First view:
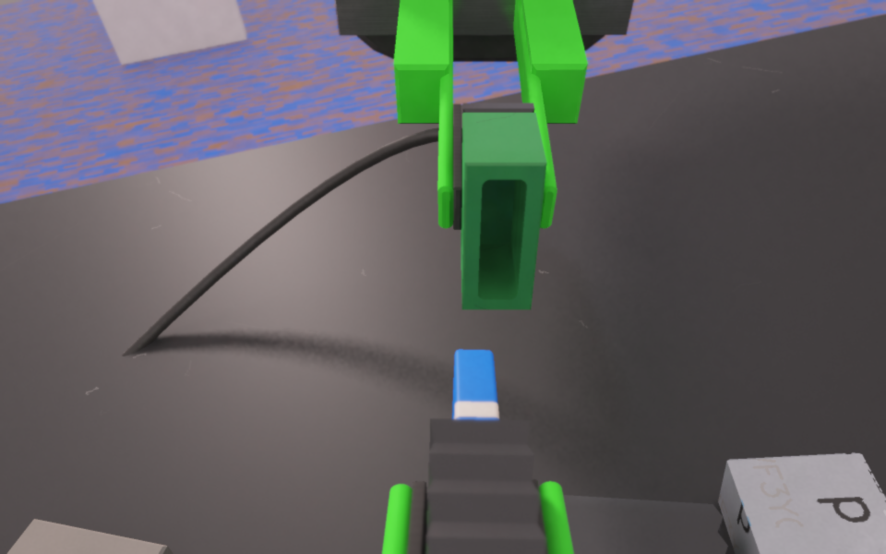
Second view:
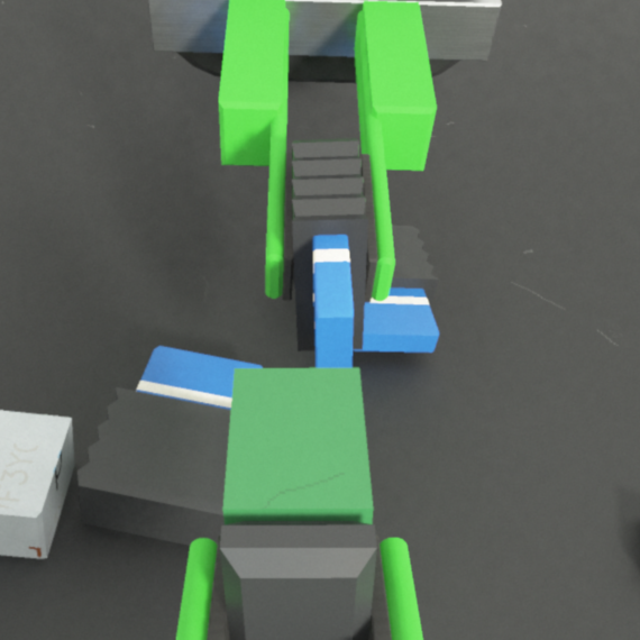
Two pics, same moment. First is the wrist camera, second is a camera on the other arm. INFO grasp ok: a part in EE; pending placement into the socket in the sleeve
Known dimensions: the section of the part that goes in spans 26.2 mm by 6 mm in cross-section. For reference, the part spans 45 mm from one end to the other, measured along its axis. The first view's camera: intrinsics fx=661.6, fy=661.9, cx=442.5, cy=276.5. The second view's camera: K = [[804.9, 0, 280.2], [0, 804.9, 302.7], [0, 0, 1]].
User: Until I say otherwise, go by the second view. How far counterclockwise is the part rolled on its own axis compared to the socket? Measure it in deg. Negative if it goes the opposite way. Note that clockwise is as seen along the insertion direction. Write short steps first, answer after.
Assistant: Across its tip, its midline runs from [317, 370] to [351, 369]
Matched to the socket, that would run from [317, 369] to [351, 369]
So it's rolled about 1° clockwise
=> -1
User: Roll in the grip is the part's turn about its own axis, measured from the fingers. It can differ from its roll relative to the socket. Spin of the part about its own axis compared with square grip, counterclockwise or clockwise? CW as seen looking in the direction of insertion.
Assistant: Clockwise
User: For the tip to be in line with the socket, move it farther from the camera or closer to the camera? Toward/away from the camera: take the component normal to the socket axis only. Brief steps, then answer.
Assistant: The second view: tip at [334, 369], socket at [297, 465]
The first view: tip at [470, 408], socket at [500, 243]
Let g be the gap along the axis, d the offset away from the second view's camera, and s the offset to the right in the second view
s ≈ 5.8 mm
In the second view it looks 15.5 mm out along the axis: 0.76 g - 0.65 d + 0.02 s = 15.5
In the first view it looks 26.5 mm out along the axis: 0.6 g + 0.79 d - 0.13 s = 26.5
Solving: g = 30.2 mm, d = 11.6 mm
=> Closer
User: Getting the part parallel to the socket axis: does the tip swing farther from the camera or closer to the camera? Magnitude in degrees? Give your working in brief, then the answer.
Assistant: Tip at [334, 369]
30 mm back along its center line: [327, 250]
If it were straight, that would be at [327, 264]
The difference has a component of 14.6 px closer to the camera
At about 4.24 px/mm, that's 14.6 / 4.24 = 3.4 mm
Its rear end leans asin(3.4 / 30) = 7° that way, so its tip points farther from the camera
=> 7 deg closer
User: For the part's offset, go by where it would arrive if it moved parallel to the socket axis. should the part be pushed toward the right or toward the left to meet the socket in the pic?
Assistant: toward the left
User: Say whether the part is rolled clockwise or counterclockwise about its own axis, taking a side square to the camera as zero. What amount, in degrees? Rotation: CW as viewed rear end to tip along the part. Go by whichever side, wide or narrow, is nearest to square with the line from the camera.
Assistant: 2 deg counterclockwise
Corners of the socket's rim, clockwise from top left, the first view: [482, 179], [527, 179], [517, 299], [477, 299]
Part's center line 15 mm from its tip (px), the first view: [473, 481]
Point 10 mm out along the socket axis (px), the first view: [504, 277]
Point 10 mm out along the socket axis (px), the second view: [297, 408]
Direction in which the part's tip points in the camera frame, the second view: [-0.01, 0.71, -0.71]
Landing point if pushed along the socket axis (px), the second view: [343, 521]
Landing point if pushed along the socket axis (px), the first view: [466, 290]
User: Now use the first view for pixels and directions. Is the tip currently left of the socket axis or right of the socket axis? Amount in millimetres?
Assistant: 7.2 mm left
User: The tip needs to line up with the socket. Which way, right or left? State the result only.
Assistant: Right
